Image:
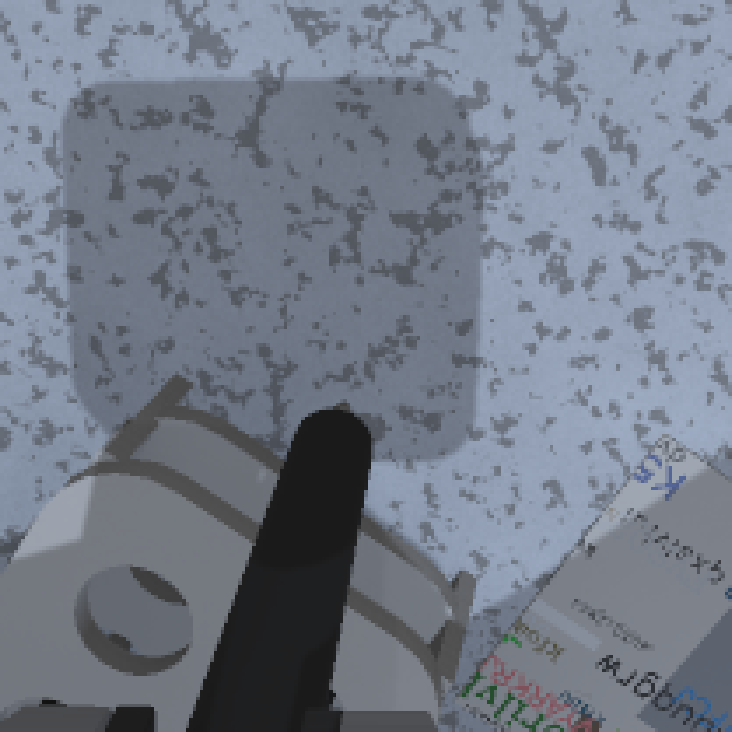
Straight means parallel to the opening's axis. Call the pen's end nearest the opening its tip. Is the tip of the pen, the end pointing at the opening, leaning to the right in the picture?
No
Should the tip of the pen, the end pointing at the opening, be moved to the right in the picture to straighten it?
Yes
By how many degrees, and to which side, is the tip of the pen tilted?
6° to the left
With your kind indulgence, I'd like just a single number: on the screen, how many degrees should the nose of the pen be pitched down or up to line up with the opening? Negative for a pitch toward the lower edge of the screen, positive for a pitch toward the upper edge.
+3°
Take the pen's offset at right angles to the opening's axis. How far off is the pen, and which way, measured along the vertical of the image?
30 mm toward the top
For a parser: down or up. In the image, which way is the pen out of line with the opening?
up
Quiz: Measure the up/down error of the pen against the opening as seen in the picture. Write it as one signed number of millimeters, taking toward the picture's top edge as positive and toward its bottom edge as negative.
+30 mm
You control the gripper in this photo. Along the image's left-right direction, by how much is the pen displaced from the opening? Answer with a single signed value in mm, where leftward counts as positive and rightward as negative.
-29 mm
